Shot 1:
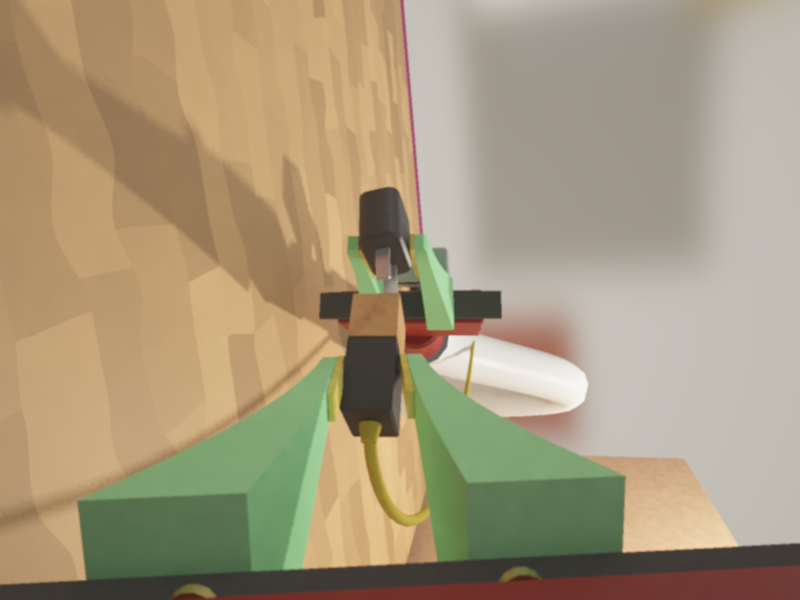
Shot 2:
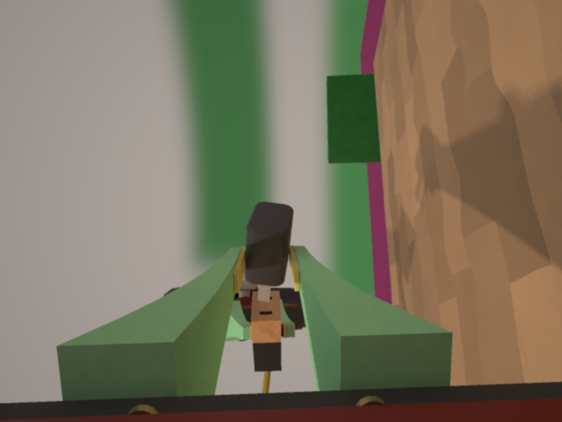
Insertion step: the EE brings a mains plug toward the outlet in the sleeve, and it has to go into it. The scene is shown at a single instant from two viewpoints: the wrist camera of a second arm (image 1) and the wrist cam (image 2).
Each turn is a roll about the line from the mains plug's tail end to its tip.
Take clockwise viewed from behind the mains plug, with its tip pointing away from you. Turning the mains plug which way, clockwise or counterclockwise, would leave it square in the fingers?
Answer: counterclockwise

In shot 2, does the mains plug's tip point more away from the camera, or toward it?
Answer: away

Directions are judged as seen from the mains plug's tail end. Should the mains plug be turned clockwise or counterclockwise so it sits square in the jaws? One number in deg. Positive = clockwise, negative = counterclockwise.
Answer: -8.8

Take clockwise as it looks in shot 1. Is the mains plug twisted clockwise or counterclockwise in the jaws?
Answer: counterclockwise
